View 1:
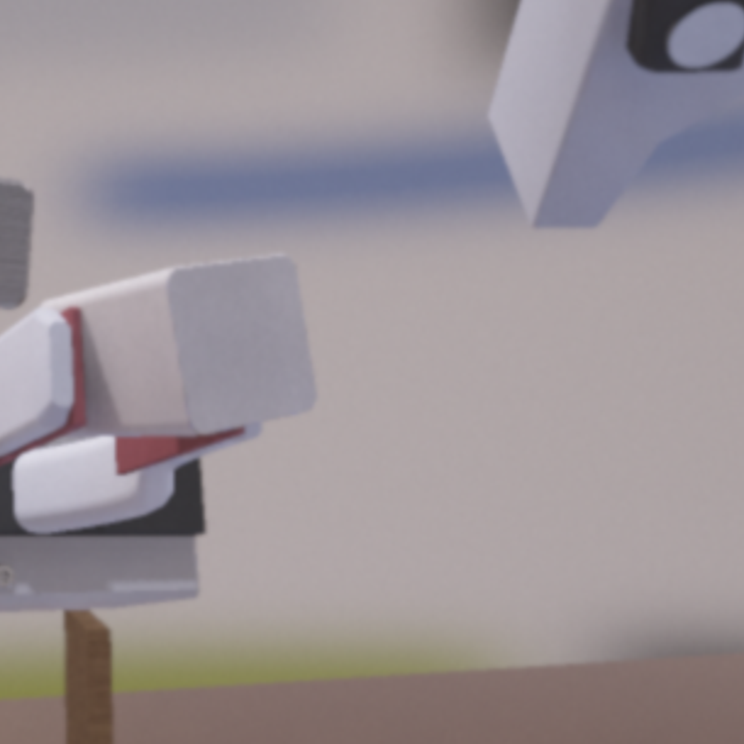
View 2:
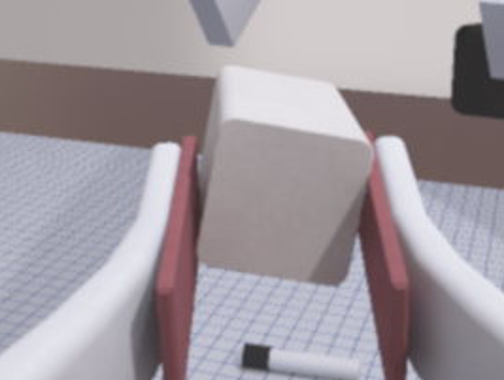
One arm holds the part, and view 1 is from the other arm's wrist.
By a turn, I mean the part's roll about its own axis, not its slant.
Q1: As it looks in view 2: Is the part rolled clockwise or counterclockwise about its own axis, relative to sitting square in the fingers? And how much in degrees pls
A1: 13° clockwise
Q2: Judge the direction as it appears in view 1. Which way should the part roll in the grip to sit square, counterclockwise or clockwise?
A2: clockwise
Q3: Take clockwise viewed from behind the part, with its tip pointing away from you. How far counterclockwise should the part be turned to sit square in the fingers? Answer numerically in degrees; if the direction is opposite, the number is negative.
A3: 13
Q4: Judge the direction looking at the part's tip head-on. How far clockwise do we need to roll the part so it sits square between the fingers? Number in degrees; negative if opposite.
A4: 13
